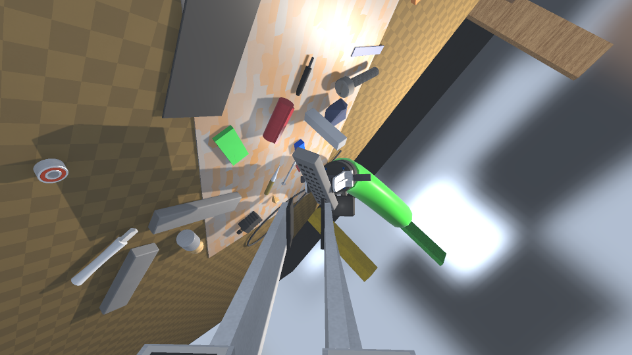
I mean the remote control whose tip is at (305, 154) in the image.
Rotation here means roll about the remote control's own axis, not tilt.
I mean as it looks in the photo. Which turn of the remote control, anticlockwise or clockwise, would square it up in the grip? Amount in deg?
26° anticlockwise
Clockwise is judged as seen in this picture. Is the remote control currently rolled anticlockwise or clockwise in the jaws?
clockwise
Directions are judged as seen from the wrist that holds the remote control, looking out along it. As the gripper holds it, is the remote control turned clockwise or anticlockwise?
anticlockwise
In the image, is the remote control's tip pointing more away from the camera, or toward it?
toward
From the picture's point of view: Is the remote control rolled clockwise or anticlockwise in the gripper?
clockwise
